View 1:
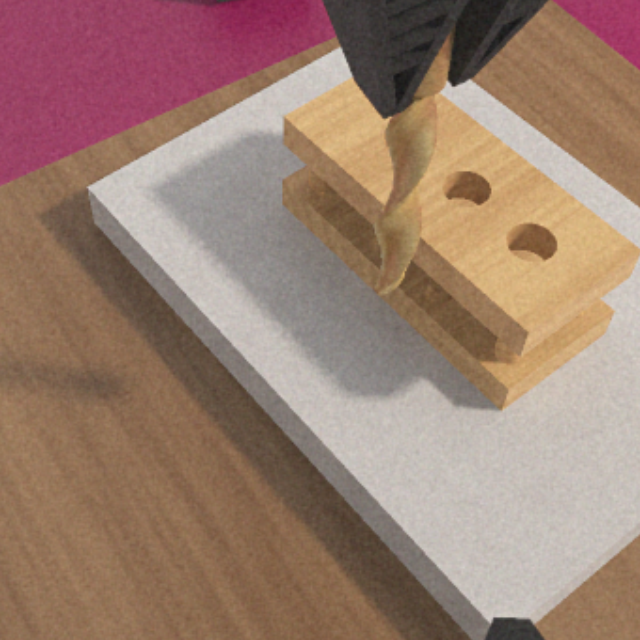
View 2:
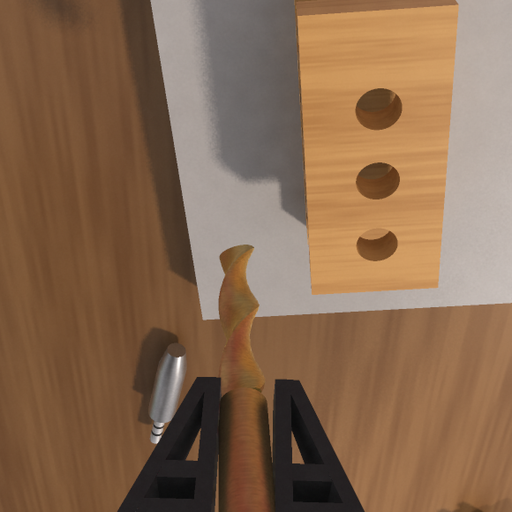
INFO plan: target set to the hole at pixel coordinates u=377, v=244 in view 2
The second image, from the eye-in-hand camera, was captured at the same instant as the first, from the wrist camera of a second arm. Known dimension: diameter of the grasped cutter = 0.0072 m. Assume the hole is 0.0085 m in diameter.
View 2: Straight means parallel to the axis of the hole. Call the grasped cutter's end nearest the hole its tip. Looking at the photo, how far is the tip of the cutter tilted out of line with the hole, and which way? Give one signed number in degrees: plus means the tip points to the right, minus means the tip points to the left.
-4°
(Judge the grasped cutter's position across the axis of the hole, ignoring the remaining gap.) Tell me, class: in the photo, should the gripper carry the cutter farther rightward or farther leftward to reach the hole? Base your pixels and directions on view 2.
It should carry it farther rightward.
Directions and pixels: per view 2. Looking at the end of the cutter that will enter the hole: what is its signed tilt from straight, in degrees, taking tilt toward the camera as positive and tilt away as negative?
-4°
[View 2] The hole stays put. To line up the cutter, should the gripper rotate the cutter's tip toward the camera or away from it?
Rotate the tip 4° toward the camera.
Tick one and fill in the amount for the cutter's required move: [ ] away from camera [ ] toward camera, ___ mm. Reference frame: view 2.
Away from camera, 6.0 mm
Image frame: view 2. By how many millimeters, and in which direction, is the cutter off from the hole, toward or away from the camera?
6.0 mm toward the camera
